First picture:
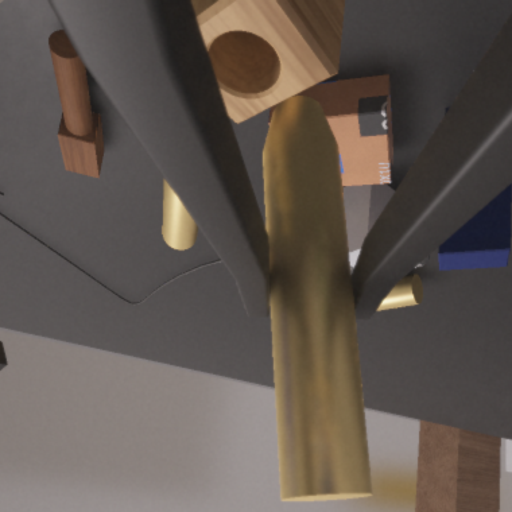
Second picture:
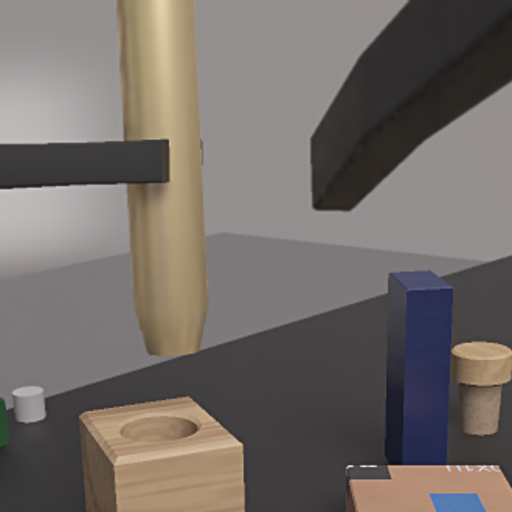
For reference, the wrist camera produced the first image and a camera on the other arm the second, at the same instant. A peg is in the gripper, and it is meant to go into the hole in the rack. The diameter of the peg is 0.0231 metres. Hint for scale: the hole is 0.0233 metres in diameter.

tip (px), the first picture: [297, 117]
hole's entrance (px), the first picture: [244, 67]
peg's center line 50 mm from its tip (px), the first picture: [308, 262]
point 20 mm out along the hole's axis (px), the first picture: [236, 121]
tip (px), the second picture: [173, 352]
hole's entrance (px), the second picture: [158, 426]
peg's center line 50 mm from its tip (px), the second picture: [164, 188]
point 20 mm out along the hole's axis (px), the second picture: [155, 362]
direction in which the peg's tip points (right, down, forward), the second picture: [0.06, 0.99, 0.13]
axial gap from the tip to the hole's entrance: 17.3 mm
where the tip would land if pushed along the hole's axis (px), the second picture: [175, 405]
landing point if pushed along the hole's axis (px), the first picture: [303, 69]

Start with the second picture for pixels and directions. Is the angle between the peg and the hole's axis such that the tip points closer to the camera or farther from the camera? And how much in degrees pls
closer, 9.7°

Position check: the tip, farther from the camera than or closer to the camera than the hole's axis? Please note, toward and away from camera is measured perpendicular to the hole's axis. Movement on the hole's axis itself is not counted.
farther

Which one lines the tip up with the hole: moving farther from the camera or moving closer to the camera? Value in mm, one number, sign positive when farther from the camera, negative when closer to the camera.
-18.1

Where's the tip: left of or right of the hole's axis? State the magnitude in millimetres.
right, 5.6 mm

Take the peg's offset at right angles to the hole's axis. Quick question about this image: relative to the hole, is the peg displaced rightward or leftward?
It's displaced rightward.
